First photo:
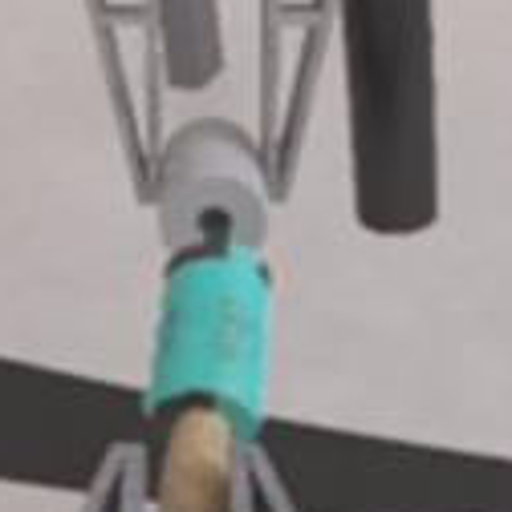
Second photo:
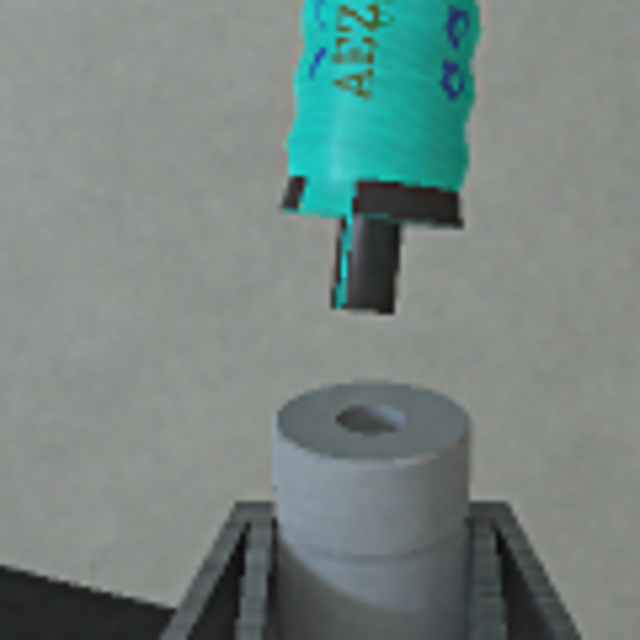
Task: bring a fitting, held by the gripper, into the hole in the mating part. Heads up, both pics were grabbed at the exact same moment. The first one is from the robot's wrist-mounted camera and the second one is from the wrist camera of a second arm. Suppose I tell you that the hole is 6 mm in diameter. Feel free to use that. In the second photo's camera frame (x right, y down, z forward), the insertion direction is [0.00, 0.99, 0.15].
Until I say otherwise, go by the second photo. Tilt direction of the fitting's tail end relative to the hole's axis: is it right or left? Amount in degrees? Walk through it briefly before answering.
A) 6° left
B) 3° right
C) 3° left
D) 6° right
Tip at [362, 311]
20 mm back along its center line: [386, 68]
If it were straight, that would be at [361, 69]
The difference has a component of 25.2 px right
At about 12.52 px/mm, that's 25.2 / 12.52 = 2.0 mm
Its tail end leans asin(2.0 / 20) = 6° that way, so its tip points left
Answer: D
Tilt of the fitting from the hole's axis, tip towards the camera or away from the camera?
towards
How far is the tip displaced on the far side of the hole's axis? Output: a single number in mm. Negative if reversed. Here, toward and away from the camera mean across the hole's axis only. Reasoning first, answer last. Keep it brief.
The second photo: tip at [362, 311], hole at [371, 419]
The first photo: tip at [221, 239], hole at [213, 223]
Let g be the gap along the axis, d the offset away from the second photo's camera, and s the offset to the right in the second photo
s ≈ -0.8 mm
In the second photo it looks 8.8 mm out along the axis: 0.91 g + 0.42 d = 8.8
In the first photo it looks 2.3 mm out along the axis: 0.46 g + 0.89 d - 0.04 s = 2.3
Solving: g = 11.2 mm, d = -3.2 mm
Answer: -3.2
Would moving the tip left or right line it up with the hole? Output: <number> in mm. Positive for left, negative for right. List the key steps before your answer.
Tip at [362, 311], hole at [371, 419]
Gap along the axis ≈ 11.1 mm
Pushed straight in, it lands at [362, 434]
Its miss has a component of 9.3 px left
Scale that way ≈ 11.9 px/mm
Offset = 9.3 / 11.9 = 0.8 mm
Answer: -0.8
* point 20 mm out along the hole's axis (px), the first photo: [217, 289]
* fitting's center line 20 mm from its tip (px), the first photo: [210, 349]
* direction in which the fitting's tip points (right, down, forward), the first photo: [0.10, -0.61, 0.78]
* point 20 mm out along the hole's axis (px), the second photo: [371, 195]
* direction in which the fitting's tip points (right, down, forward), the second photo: [-0.10, 0.98, -0.18]
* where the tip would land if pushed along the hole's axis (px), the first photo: [219, 205]
